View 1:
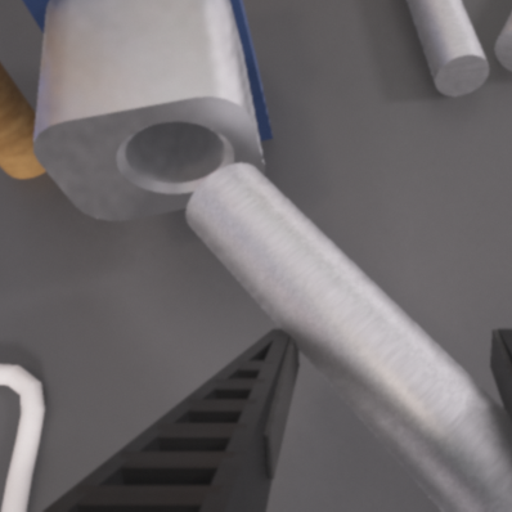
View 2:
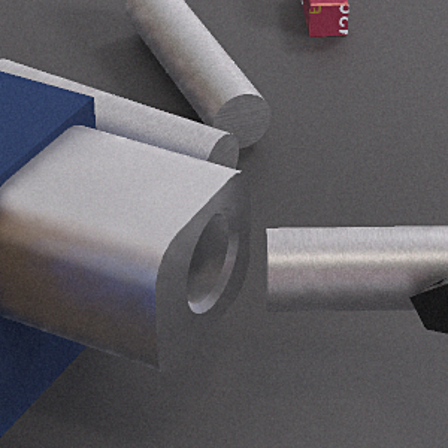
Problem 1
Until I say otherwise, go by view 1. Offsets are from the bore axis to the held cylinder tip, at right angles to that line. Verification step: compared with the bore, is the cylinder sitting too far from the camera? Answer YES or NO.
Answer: YES
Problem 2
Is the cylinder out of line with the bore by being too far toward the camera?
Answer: No
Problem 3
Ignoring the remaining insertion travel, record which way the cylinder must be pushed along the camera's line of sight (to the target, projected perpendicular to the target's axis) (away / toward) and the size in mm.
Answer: Toward, 3.8 mm
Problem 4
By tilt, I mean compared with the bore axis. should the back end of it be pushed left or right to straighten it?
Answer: left
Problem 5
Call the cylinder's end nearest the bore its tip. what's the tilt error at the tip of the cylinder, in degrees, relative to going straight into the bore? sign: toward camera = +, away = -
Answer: -6.1°
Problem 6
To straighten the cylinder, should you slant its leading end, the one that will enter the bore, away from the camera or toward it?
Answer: toward
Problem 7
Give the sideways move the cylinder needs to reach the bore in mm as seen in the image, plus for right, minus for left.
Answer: -10.4 mm
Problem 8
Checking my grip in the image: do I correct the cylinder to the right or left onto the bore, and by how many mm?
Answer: Left, 10.4 mm
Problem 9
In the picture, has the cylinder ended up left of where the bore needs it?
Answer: No
